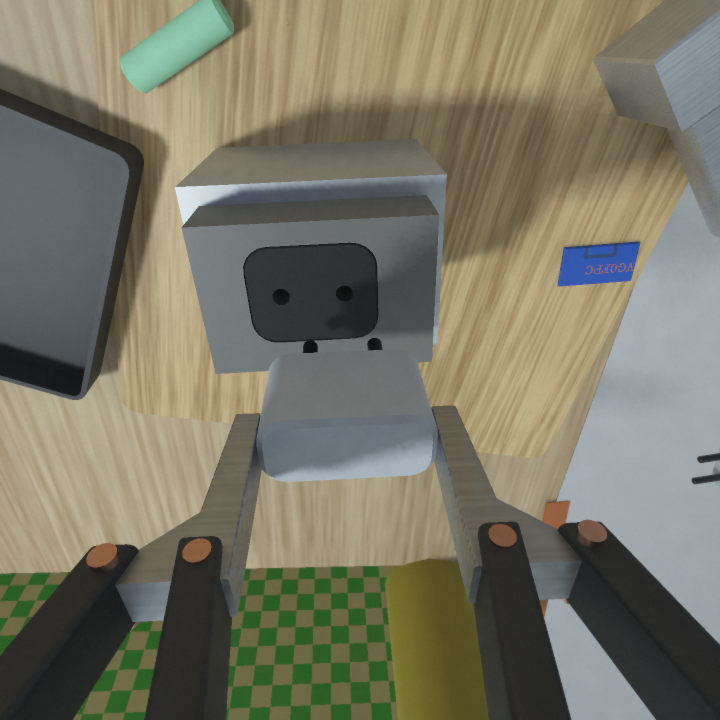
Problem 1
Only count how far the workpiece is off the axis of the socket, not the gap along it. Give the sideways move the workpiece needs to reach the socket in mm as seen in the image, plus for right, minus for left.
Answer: -9.0 mm

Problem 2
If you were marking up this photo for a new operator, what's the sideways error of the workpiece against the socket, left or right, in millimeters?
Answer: Right, 9.0 mm

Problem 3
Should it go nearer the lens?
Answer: Yes
